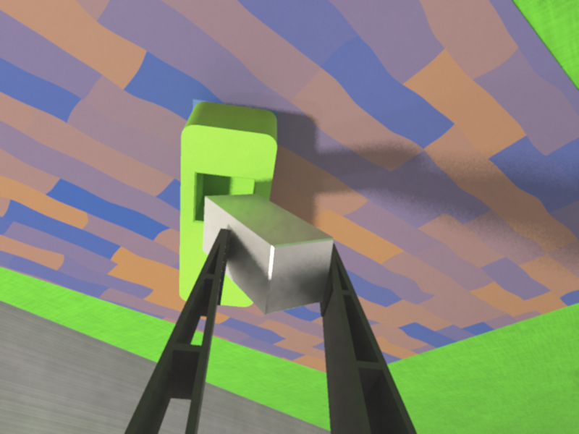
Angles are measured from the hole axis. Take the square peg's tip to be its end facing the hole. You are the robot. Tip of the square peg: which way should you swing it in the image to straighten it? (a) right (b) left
a

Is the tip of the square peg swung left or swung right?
It's swung left.

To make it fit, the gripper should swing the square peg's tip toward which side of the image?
Right

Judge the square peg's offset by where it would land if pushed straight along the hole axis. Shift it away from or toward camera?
Toward

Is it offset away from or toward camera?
Away

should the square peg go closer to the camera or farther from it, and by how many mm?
closer to the camera, 3.2 mm

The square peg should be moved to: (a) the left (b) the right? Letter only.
a

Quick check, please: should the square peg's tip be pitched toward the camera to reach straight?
Yes

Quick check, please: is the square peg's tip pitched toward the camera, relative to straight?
No
